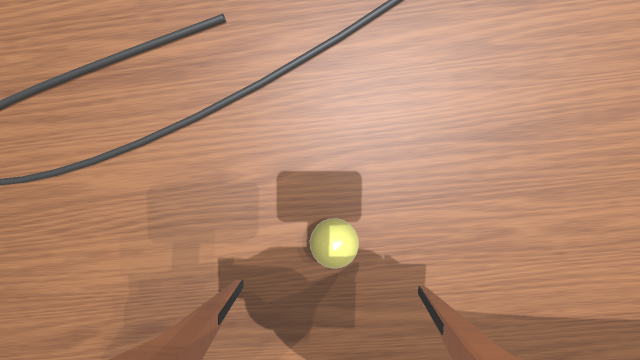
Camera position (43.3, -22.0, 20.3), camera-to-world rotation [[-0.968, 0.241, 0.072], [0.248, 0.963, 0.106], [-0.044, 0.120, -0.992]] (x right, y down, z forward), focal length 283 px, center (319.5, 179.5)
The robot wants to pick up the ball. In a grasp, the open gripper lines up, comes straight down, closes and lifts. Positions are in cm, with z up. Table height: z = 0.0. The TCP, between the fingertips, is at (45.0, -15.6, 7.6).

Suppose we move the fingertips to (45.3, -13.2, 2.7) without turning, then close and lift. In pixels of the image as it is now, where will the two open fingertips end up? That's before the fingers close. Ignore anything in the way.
(273, 281) and (399, 286)

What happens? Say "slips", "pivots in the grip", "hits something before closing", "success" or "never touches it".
never touches it

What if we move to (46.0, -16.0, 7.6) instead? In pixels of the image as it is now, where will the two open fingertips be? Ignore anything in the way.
(222, 281) and (397, 287)

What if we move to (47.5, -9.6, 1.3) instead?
(260, 325) and (375, 330)
